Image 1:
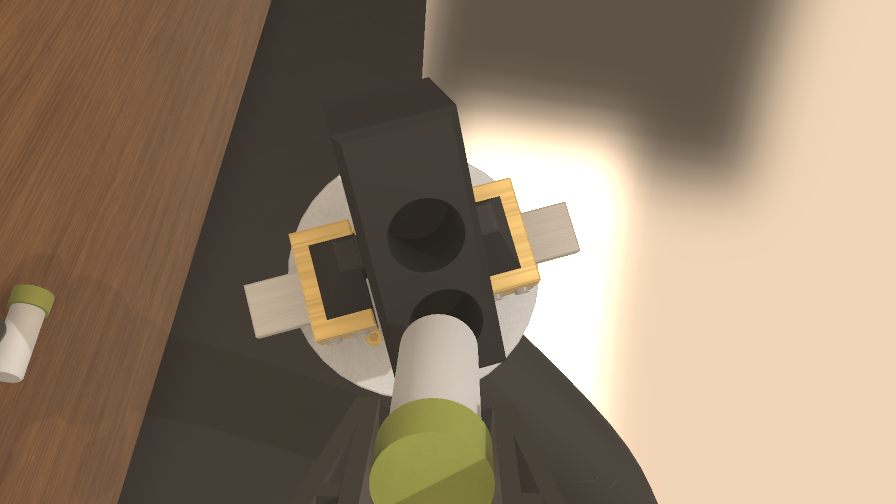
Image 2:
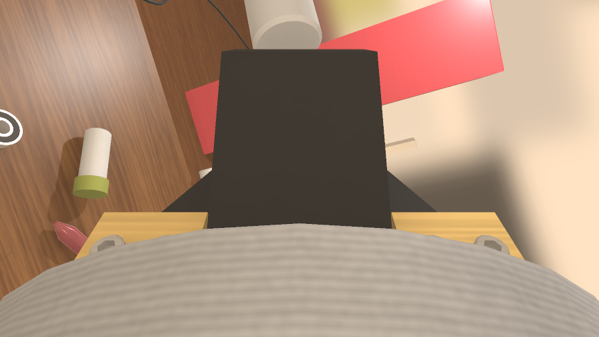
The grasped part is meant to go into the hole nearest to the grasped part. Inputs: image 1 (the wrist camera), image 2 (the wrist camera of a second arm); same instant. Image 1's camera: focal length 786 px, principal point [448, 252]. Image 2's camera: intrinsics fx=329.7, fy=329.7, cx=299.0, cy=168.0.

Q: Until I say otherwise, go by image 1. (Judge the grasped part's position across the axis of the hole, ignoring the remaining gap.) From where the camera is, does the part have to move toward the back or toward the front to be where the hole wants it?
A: back
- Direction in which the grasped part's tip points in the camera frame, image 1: [0.01, -0.36, 0.93]
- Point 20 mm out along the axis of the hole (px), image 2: [304, 15]
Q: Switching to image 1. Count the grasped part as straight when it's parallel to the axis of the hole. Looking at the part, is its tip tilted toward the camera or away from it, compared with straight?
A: away
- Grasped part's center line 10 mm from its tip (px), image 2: [281, 14]
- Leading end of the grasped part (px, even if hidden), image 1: [438, 347]
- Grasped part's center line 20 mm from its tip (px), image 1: [436, 395]
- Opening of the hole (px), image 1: [446, 323]
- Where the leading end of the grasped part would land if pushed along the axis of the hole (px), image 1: [429, 321]
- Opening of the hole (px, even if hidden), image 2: [305, 88]
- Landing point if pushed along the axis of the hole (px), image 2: [287, 92]
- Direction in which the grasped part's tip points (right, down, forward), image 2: [0.19, 0.92, -0.35]
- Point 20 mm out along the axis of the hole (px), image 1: [464, 366]
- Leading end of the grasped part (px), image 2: [288, 45]
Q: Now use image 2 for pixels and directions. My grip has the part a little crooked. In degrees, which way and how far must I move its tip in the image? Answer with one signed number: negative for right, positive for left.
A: 11°
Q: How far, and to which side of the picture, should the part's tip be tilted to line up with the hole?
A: 11° to the left
